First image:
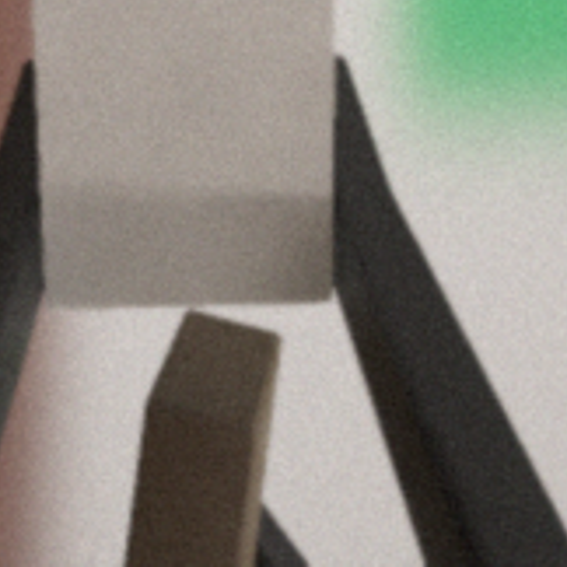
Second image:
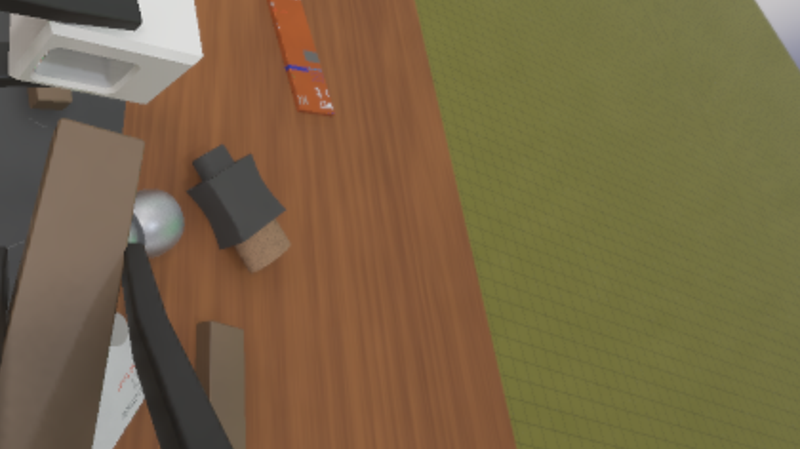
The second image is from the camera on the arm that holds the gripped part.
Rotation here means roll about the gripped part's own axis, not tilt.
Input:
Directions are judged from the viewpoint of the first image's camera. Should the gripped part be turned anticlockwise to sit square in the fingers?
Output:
no

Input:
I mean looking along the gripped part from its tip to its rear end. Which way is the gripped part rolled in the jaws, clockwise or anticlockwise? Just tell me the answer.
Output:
anticlockwise
